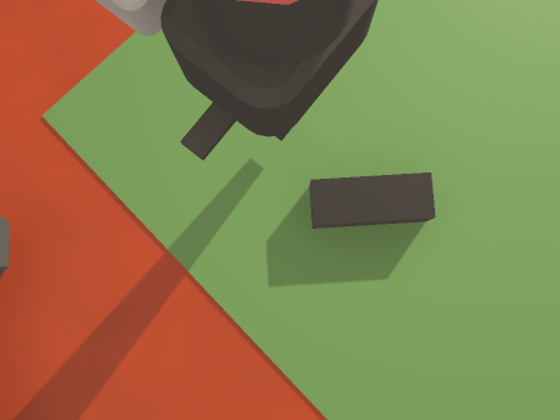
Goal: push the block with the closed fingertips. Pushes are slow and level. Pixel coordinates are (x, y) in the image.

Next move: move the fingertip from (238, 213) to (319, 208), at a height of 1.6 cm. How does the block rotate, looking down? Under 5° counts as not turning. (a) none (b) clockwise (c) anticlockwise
a
